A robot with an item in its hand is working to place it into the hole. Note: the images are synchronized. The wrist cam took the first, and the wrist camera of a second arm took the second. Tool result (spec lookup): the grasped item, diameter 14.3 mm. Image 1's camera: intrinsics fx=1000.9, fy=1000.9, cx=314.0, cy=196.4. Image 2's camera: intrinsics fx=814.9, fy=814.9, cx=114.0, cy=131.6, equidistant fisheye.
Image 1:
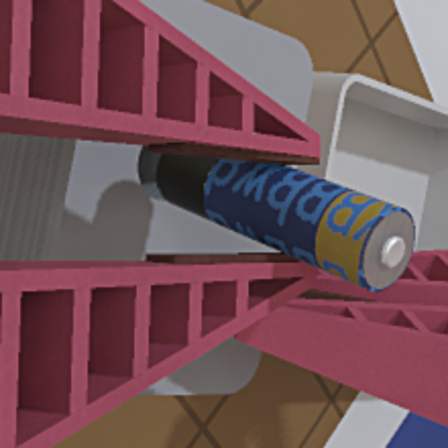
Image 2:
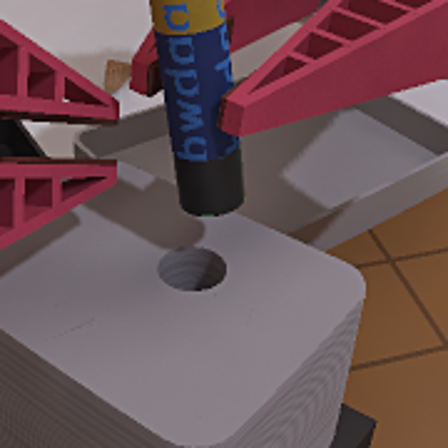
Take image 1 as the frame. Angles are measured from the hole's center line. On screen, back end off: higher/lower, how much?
Lower, 8.9°

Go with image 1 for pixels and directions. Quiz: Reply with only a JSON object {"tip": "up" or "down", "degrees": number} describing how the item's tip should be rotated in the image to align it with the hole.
{"tip": "down", "degrees": 8.9}

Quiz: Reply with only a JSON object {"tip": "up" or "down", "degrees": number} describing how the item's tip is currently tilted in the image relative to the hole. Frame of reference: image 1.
{"tip": "up", "degrees": 8.9}

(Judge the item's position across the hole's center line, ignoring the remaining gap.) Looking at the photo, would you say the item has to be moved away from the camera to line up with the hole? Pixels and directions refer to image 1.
Yes

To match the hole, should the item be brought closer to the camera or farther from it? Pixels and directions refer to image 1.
Farther

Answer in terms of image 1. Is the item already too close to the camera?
Yes
